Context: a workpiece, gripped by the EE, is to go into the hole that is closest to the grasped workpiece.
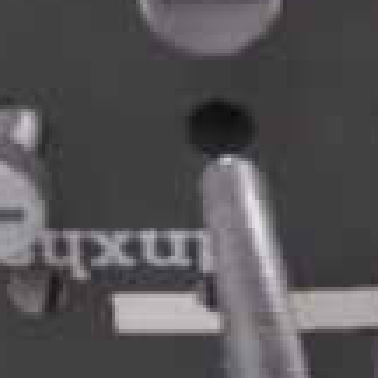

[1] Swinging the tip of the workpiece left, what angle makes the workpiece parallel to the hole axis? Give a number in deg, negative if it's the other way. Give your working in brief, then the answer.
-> Tip at (232, 180)
30 mm back along its center line: (263, 350)
If it were straight, that would be at (232, 340)
The difference has a component of 30.5 px right
At about 9.84 px/mm, that's 30.5 / 9.84 = 3.1 mm
Its rear end leans asin(3.1 / 30) = 6° that way, so its tip points left
Answer: -6
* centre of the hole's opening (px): (219, 132)
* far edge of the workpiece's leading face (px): (231, 204)
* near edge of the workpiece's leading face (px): (232, 155)
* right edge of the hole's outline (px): (252, 132)
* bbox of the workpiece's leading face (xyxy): [201, 155, 262, 204]
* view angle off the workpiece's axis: 37 degrees
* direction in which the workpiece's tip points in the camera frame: [-0.13, -0.40, 0.91]
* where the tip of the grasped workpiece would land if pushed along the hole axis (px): (231, 131)
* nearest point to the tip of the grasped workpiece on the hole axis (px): (218, 181)
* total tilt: 7 degrees
